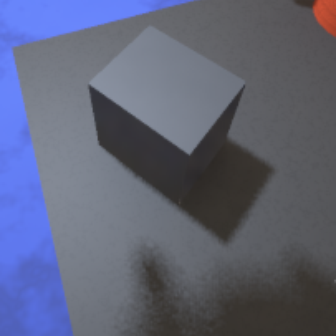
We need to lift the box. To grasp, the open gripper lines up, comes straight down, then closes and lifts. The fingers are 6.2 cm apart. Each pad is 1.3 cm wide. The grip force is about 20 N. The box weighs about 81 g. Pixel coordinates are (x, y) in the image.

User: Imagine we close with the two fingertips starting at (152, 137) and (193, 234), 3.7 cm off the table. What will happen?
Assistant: A finger hits the box on the way in.
